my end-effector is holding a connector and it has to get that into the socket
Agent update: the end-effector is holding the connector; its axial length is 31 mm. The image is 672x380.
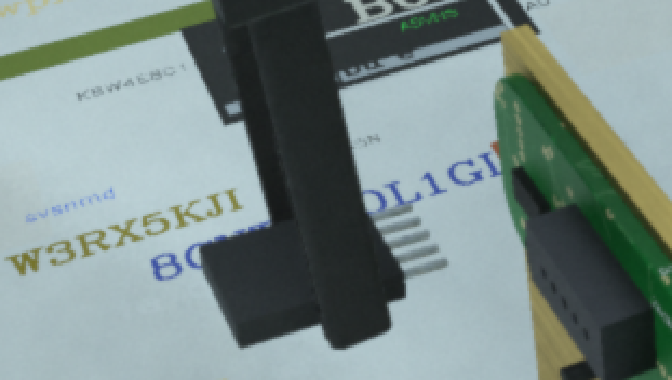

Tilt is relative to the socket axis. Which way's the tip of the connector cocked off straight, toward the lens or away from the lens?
Away
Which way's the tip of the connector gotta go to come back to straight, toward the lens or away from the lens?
Toward
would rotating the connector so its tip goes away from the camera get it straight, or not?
no
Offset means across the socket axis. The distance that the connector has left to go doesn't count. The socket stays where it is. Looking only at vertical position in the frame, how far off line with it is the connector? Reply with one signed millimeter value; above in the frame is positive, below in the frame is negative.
+15.3 mm
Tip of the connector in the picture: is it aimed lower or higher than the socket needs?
lower
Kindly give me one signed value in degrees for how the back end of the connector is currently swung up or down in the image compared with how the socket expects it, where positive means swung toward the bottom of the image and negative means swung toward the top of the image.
-2°
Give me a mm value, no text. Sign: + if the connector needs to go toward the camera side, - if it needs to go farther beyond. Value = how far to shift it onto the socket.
17.2
